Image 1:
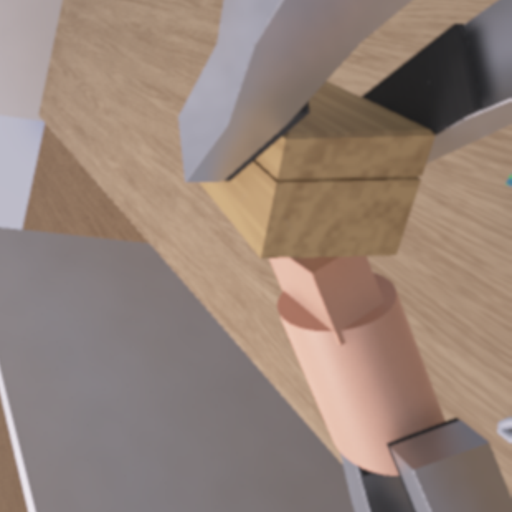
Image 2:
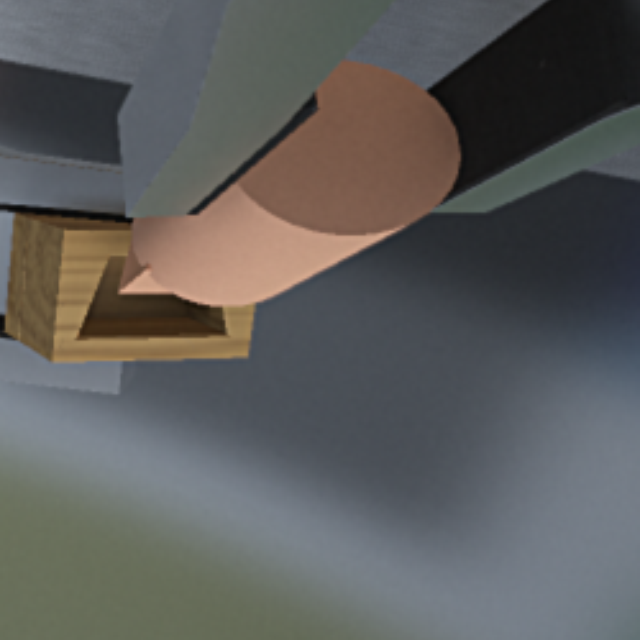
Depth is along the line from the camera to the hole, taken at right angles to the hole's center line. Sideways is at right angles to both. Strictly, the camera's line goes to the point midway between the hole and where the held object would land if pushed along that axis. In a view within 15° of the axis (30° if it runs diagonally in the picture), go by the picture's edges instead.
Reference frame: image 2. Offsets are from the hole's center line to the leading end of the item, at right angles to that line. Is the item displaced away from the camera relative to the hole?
No
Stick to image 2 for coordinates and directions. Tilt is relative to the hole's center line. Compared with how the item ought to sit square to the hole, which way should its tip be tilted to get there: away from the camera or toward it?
Toward it
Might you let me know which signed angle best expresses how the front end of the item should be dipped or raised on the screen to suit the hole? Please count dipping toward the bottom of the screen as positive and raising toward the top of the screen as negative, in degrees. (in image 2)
-20°
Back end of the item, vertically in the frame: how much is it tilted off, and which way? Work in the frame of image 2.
20°, up
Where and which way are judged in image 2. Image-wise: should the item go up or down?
Down
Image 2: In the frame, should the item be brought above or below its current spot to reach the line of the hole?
Below
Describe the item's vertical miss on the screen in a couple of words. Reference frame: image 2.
Too far up
